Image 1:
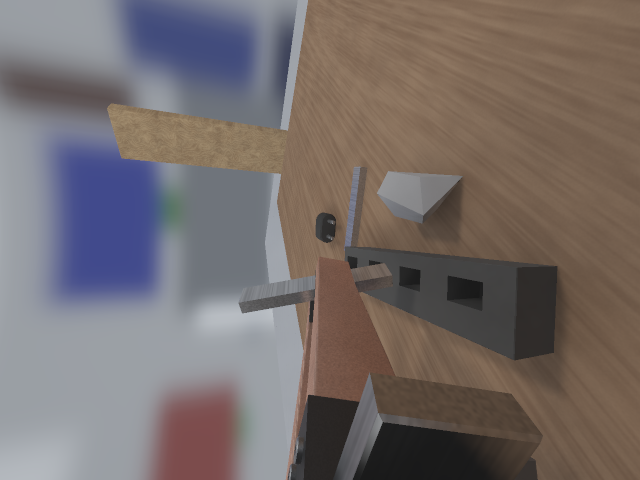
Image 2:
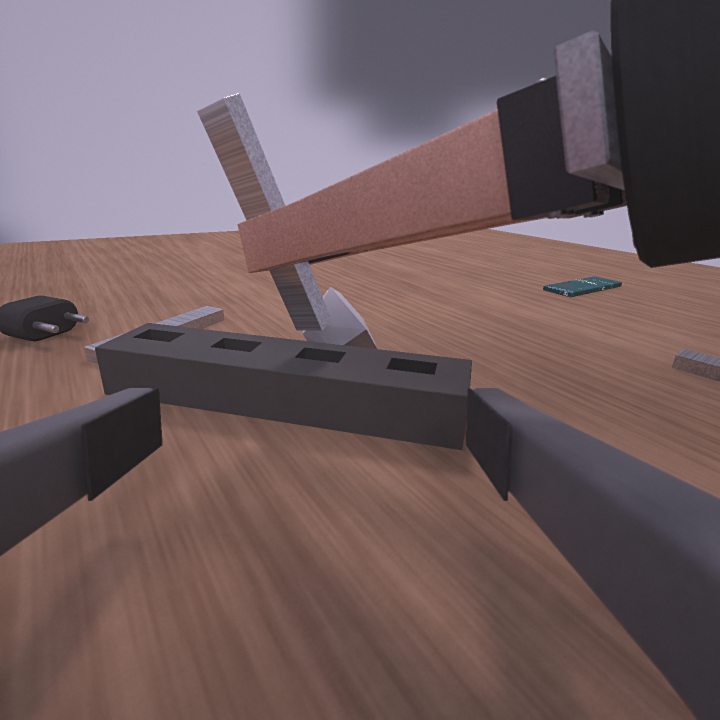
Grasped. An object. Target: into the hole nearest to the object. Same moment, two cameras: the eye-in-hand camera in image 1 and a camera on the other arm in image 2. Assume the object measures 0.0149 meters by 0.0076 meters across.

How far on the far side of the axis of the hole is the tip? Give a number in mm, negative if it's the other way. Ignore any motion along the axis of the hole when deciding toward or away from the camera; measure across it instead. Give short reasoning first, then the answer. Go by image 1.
Image 1: tip at [388, 274], hole at [409, 278]
Image 2: tip at [314, 325], hole at [320, 354]
Let g be the gap along the axis, d the offset away from image 1's camera, and s the offset downward in image 1
s ≈ -2.8 mm
In image 1 it looks 11.5 mm out along the axis: 0.8 g + 0.6 d + 0.01 s = 11.5
In image 2 it looks -2.6 mm across the axis (right is positive): -0.99 d - 0.15 s = -2.6
Solving: g = 12.1 mm, d = 3.1 mm
Answer: 3.1
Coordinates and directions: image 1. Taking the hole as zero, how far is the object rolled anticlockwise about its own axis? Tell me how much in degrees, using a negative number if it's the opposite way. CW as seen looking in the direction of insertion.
-20
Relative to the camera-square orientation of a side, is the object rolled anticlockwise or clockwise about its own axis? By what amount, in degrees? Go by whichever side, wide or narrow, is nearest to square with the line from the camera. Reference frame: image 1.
clockwise, 33°
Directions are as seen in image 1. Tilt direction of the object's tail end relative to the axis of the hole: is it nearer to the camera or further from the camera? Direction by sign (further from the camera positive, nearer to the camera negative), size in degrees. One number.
20
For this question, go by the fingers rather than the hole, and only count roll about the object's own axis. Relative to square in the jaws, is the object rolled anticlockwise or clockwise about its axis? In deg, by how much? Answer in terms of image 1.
clockwise, 2°
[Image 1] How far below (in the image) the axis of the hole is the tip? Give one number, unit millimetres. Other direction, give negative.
-2.8
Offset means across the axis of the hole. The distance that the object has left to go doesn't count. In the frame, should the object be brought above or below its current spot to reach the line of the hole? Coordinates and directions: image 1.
Below
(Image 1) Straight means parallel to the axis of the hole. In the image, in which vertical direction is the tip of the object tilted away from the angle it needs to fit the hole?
Up
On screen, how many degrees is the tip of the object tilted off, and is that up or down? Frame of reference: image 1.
8°, up
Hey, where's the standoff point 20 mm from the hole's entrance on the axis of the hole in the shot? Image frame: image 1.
[380, 279]
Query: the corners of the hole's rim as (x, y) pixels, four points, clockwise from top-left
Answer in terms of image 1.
[399, 266], [420, 270], [419, 291], [399, 285]
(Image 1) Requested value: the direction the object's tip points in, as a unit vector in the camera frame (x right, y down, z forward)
[0.98, -0.17, 0.02]
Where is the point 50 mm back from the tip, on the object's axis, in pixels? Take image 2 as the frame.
[265, 212]
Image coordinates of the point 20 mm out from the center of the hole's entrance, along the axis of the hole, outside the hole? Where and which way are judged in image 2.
[320, 310]
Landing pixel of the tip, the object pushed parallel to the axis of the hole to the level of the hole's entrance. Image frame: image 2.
[314, 352]
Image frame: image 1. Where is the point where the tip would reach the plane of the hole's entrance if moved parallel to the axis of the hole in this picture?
[405, 273]
